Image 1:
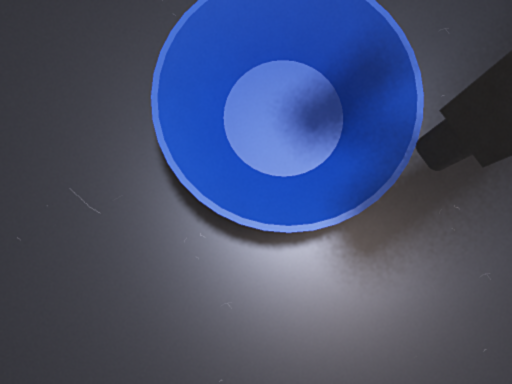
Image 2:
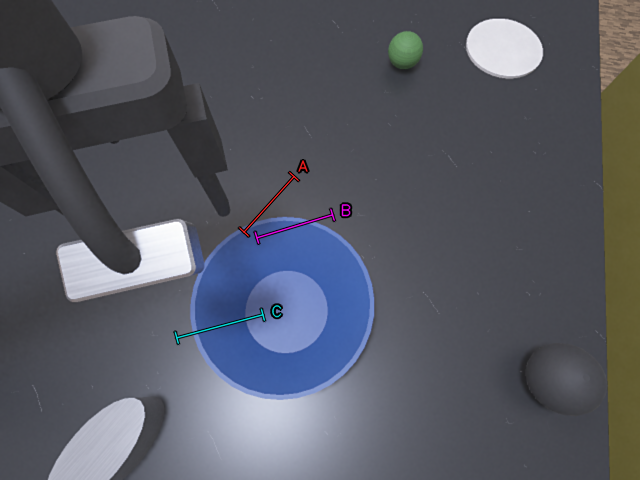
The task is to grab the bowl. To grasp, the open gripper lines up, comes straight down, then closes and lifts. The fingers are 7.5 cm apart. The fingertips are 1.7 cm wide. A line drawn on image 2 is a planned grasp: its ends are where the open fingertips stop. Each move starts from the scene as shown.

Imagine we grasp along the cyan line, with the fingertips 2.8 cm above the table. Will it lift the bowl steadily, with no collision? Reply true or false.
false

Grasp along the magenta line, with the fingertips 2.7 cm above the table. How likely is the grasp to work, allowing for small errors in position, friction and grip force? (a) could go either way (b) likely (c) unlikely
c
